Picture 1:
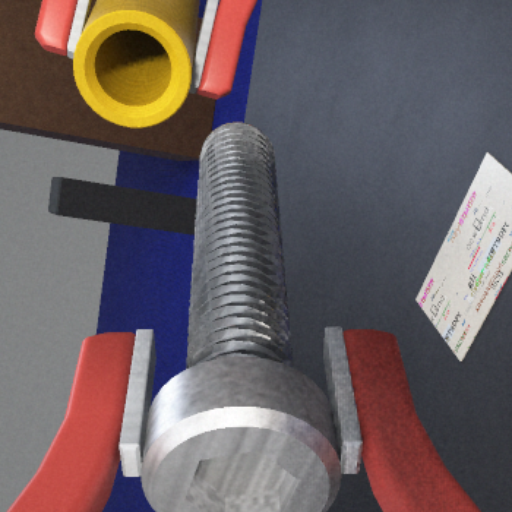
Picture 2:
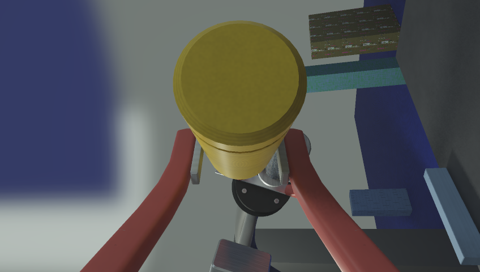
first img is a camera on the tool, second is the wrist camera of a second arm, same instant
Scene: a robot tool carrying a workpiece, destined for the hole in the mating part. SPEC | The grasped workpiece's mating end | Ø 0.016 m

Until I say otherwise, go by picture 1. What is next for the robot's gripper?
Shift the workpiece 24.7 mm left and 7.6 mm towards the camera. Then push it straight in.
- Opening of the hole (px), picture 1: (132, 72)
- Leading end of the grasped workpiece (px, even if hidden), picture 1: (237, 155)
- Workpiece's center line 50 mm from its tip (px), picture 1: (238, 285)
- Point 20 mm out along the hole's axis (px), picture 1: (123, 106)
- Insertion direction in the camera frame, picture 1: [-0.01, -0.62, 0.79]
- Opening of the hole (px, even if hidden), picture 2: (240, 146)
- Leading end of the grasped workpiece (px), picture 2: (294, 145)
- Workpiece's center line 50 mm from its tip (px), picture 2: (281, 161)
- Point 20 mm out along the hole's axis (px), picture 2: (240, 155)
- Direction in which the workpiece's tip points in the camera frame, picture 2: [0.00, -0.23, -0.97]
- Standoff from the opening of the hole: 18.9 mm
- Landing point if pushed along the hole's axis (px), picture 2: (302, 136)
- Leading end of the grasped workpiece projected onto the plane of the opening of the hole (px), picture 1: (236, 120)
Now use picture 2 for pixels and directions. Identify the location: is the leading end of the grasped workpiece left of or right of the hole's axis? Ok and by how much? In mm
Right, 25.5 mm
